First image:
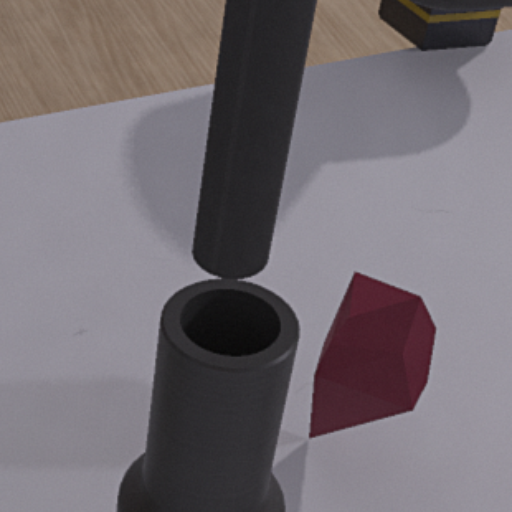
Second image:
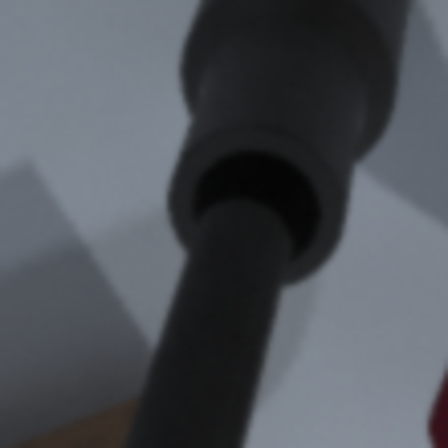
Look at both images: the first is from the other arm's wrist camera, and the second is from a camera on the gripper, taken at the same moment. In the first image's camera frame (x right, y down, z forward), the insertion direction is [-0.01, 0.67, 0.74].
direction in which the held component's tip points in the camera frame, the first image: [-0.01, 0.66, 0.75]
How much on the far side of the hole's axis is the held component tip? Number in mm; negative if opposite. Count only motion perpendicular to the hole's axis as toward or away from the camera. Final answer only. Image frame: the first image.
-1.0
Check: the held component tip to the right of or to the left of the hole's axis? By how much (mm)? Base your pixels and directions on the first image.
1.3 mm left
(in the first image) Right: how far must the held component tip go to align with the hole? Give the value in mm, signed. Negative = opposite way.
1.3
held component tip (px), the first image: (230,254)
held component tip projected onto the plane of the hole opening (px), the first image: (219,325)
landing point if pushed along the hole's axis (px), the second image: (255,195)
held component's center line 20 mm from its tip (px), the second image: (216,337)
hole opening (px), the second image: (256,210)
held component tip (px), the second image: (242,245)
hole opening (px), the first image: (230,321)
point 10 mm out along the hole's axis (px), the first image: (239,263)
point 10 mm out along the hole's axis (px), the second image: (246,251)
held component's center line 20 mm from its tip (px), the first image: (251,120)
